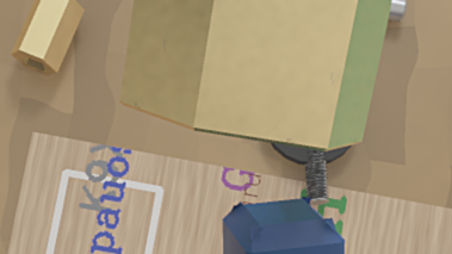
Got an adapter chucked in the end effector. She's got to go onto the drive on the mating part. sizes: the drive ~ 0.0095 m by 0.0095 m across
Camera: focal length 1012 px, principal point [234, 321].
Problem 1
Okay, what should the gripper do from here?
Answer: Tilt the adapter's rear end 11° left and 9° toward the camera, pivoting on its leading end. Roll it 8° counterclockwise, as seen from its rear end. Shift the adapter 0.004 m right and 0.001 m away from the camera. Then guide it straight on.
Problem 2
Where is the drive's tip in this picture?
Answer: [282, 211]
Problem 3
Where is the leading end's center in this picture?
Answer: [243, 124]
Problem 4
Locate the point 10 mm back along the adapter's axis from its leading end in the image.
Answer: [263, 9]
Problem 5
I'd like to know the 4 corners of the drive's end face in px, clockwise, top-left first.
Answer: [231, 202], [308, 194], [335, 221], [253, 230]
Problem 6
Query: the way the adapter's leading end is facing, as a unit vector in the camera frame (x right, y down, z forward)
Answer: [-0.17, 0.94, 0.30]
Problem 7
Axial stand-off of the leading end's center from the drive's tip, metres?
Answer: 0.008 m
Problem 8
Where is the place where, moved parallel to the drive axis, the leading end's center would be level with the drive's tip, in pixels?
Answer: [244, 214]
